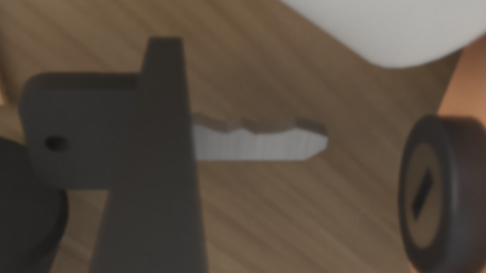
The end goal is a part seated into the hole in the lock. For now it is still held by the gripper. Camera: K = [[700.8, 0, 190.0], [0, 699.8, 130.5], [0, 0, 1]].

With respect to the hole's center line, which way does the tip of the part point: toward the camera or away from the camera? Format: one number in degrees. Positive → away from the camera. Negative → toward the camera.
-1
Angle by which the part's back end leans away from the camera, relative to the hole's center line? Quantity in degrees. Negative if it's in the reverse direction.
1
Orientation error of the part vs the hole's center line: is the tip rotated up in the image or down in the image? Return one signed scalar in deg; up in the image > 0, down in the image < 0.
2
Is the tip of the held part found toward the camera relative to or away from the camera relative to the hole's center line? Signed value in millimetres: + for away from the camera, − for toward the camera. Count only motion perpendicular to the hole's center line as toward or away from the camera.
12
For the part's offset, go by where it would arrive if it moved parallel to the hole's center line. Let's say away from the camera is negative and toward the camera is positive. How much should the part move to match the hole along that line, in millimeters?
+12 mm
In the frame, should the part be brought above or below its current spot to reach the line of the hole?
Below
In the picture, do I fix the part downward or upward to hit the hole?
Fix it downward in the picture.
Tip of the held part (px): [325, 136]
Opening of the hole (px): [422, 195]
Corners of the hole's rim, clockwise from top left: [429, 164], [434, 182], [415, 224], [411, 206]
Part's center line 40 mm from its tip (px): [71, 135]
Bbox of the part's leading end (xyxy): [323, 124, 327, 148]
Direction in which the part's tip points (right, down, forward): [1.00, 0.01, 0.00]
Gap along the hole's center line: 11 mm
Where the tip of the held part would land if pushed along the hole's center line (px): [396, 139]
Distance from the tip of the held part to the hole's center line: 15 mm
